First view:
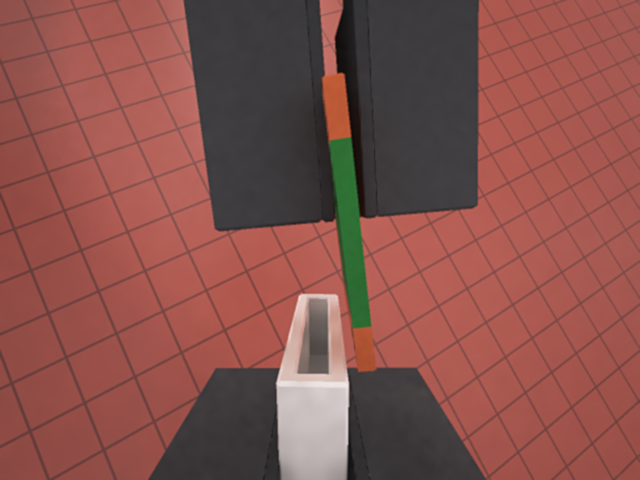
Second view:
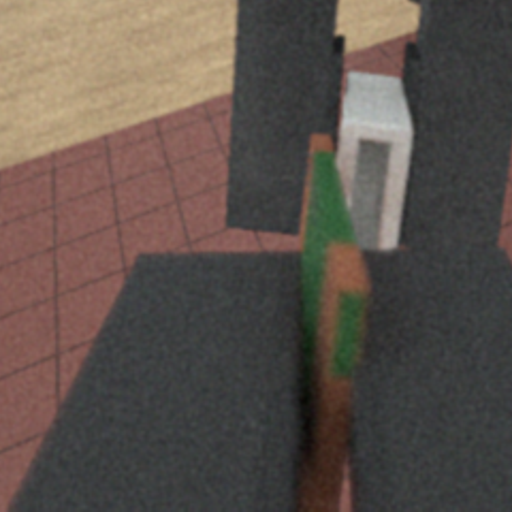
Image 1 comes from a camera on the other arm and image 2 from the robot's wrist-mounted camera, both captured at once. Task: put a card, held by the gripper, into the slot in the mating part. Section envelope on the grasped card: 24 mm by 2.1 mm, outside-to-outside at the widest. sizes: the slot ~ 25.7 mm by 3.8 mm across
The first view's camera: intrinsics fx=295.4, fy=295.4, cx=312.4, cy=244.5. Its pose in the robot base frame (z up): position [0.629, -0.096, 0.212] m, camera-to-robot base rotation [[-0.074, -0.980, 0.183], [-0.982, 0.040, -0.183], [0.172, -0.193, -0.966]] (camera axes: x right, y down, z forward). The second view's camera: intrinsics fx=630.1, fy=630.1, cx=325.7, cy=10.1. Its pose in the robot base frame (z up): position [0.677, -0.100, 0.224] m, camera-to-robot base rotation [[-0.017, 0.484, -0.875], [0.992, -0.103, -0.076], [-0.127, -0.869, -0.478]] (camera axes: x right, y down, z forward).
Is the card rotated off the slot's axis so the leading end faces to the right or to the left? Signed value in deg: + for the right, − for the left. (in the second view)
-8
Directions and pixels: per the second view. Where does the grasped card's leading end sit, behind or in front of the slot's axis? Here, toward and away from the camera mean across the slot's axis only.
in front
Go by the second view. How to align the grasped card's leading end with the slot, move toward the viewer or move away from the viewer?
away
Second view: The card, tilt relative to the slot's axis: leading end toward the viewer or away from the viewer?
away
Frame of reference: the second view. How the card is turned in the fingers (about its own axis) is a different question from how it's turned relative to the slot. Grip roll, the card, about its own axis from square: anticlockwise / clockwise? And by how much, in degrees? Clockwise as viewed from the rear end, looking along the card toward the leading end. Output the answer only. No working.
7° clockwise
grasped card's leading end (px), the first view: [356, 323]
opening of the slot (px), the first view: [316, 324]
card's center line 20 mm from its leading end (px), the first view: [341, 195]
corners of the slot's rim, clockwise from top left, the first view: [308, 297], [327, 297], [329, 372], [296, 371]
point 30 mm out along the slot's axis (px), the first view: [314, 128]
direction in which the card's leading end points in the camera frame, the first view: [0.14, 0.97, 0.21]
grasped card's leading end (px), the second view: [308, 233]
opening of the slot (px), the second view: [361, 245]
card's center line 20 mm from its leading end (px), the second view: [319, 341]
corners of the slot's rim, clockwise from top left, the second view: [358, 140], [392, 144], [363, 346], [332, 341]
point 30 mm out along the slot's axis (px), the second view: [359, 462]
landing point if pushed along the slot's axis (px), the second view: [309, 230]
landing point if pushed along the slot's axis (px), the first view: [356, 328]
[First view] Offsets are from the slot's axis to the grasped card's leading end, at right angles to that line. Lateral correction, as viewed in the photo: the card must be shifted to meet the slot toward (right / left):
Left
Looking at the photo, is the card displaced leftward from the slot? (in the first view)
No
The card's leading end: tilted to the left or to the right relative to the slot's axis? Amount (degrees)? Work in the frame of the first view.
7° right
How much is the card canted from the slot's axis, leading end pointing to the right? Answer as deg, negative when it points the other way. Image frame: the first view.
7
